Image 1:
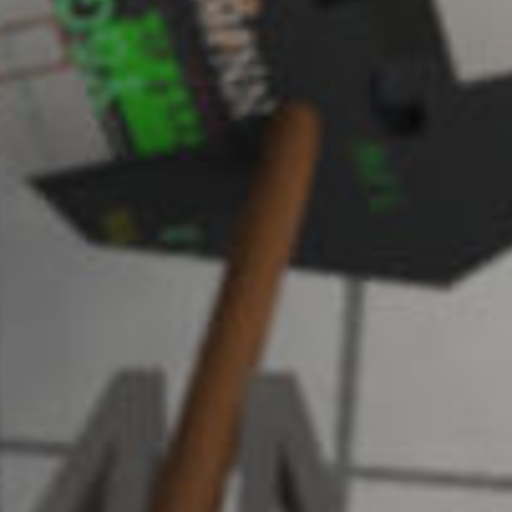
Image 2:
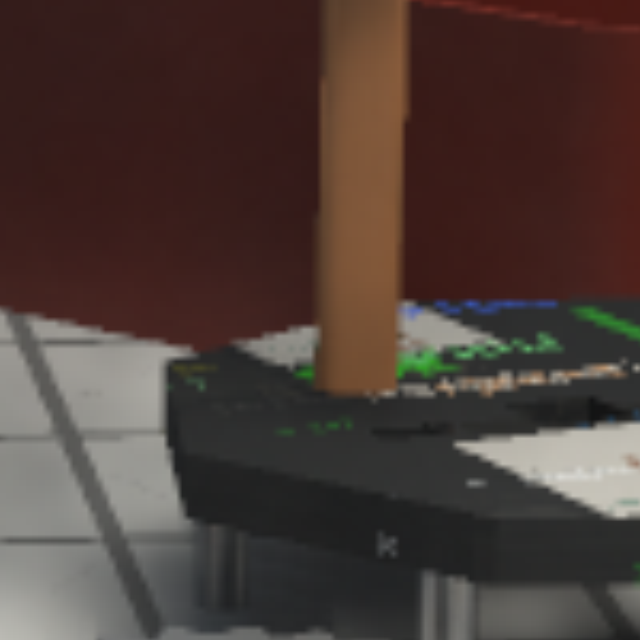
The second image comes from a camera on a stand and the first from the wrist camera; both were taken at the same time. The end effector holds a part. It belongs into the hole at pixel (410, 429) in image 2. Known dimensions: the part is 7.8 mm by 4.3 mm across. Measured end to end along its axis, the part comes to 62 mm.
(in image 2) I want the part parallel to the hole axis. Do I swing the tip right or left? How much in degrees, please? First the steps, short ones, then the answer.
Tip at (356, 388)
30 mm back along its center line: (364, 63)
If it were straight, that would be at (358, 66)
The difference has a component of 5.8 px right
At about 11.0 px/mm, that's 5.8 / 11.0 = 0.5 mm
Its tail end leans asin(0.5 / 30) = 1° that way, so its tip points left
=> right, 1 deg

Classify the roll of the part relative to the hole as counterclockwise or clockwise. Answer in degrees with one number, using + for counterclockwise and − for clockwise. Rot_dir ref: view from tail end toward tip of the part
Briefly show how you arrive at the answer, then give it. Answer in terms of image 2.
Across its tip, its midline runs from (314, 388) to (396, 388)
Matched to the hole, that would run from (318, 390) to (392, 387)
So it's rolled about 17° clockwise
=> -17

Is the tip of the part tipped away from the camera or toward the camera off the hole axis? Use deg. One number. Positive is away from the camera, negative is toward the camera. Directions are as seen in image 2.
-5

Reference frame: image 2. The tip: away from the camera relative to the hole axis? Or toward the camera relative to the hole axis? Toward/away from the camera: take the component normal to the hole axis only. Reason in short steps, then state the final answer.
Image 2: tip at (356, 388), hole at (410, 429)
Image 1: tip at (293, 137), hole at (395, 103)
Let g be the gap along the axis, d the offset away from image 2's camera, and s the offset to the right in image 2
s ≈ -5.0 mm
In image 2 it looks 3.7 mm out along the axis: 0.97 g + 0.23 d = 3.7
In image 1 it looks -9.7 mm across the axis (right is positive): -0.98 d + 0.19 s = -9.7
Solving: g = 1.7 mm, d = 8.9 mm
=> away

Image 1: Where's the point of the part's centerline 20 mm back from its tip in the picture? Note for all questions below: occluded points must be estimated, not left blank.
(259, 255)

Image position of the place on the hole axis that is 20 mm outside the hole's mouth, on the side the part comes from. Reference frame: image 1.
(392, 225)

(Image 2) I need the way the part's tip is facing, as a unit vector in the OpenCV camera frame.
[-0.03, 0.98, 0.18]

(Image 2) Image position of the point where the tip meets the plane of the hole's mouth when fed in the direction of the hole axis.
(355, 406)

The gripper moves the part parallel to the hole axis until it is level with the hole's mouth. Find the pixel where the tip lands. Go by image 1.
(294, 128)

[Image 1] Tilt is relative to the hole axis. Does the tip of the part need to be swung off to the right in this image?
No.

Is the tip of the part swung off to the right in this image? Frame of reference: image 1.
Yes.
